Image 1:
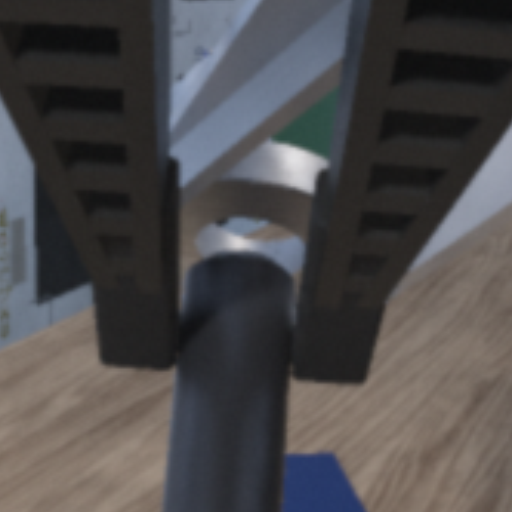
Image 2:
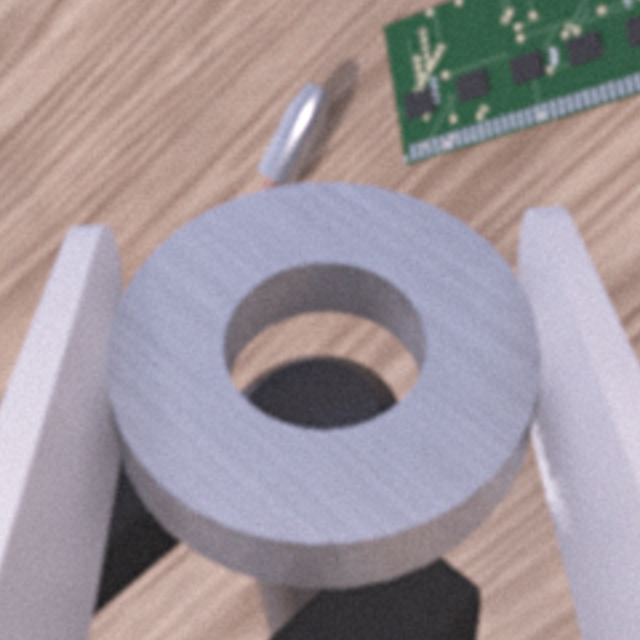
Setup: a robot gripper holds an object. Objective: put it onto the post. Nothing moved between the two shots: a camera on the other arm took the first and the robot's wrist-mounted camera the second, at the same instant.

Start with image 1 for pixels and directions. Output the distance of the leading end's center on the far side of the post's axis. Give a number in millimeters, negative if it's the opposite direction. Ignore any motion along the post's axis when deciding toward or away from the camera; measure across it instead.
0.8
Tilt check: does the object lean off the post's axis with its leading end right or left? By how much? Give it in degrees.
4° left
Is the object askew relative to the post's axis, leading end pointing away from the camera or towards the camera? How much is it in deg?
3° towards
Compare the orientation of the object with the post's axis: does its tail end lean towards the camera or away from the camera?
Away
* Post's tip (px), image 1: [240, 269]
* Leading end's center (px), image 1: [251, 249]
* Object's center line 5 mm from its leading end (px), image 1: [256, 220]
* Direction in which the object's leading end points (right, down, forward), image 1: [-0.15, 0.85, -0.51]
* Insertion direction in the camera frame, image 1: [-0.07, 0.88, -0.47]
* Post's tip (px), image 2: [310, 415]
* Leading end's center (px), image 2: [325, 391]
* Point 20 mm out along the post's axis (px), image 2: [284, 255]
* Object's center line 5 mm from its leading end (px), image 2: [325, 353]
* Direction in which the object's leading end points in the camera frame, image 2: [-0.02, 0.75, 0.66]
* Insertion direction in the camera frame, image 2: [0.06, 0.75, 0.65]
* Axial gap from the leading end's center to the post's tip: 3.7 mm
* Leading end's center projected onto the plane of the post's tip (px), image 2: [329, 417]
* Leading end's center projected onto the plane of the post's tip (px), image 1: [249, 272]
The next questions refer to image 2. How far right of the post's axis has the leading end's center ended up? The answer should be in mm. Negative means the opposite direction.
1.4
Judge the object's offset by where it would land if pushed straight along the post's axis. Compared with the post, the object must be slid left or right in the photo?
Left
